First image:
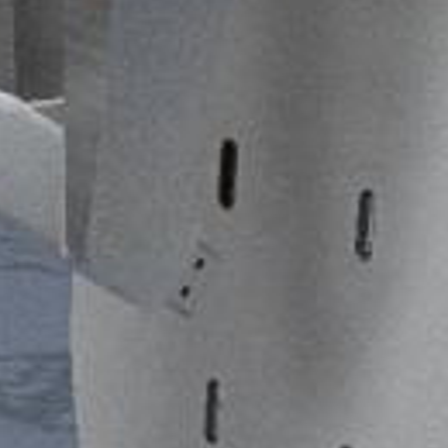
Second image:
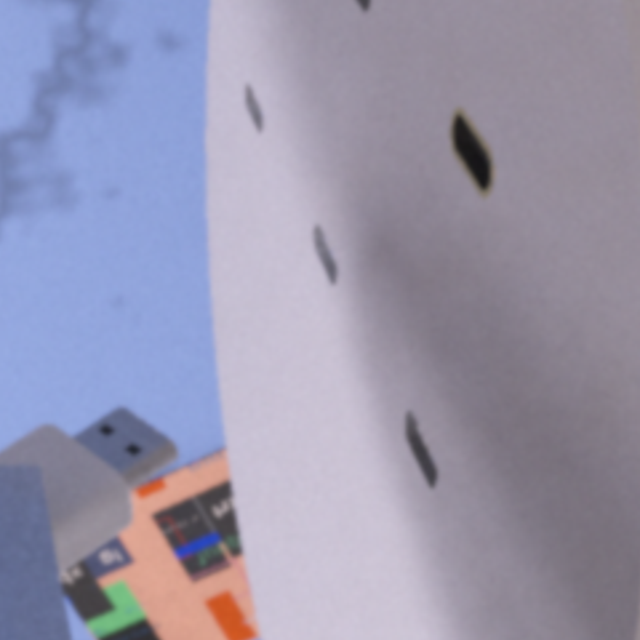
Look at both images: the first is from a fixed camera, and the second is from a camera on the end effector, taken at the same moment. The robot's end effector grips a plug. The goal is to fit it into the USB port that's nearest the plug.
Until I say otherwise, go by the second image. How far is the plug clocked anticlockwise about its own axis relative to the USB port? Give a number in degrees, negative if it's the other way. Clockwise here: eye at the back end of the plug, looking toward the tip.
-1

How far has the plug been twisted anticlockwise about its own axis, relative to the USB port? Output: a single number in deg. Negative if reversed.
-1

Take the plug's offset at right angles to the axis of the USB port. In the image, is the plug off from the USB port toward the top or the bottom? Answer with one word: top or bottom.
top

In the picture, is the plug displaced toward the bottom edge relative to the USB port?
No

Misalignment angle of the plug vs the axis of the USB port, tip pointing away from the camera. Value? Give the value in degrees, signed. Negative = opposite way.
19

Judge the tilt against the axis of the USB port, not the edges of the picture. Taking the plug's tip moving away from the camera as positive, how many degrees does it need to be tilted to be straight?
-19°

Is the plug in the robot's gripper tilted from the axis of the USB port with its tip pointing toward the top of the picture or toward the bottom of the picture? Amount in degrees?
26 degrees up

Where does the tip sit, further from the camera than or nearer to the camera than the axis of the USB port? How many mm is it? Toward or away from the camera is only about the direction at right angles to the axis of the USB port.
3.8 mm further

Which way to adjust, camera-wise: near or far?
Near.

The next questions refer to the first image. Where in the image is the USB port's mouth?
[365, 225]

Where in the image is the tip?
[202, 285]

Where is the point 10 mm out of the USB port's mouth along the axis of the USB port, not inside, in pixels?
[298, 233]

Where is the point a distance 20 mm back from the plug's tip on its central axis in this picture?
[97, 219]

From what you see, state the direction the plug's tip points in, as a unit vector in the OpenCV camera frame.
[0.59, 0.37, 0.72]

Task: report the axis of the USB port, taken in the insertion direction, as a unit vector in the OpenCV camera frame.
[0.83, -0.09, 0.55]

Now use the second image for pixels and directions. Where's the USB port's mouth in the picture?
[420, 449]

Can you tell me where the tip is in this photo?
[149, 431]

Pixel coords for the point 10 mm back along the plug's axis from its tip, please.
[63, 488]

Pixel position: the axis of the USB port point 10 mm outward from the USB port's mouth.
[308, 459]

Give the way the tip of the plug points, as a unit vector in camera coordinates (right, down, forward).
[0.80, -0.51, 0.32]

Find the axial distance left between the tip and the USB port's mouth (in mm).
23.1

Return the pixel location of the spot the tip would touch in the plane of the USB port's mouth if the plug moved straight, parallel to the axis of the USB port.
[403, 409]

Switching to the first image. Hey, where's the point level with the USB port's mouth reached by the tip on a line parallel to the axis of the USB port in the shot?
[359, 267]

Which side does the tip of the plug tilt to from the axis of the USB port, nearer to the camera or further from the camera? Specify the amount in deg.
19 degrees further

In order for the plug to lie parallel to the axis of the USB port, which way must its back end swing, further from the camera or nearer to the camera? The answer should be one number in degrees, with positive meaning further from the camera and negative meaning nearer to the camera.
19
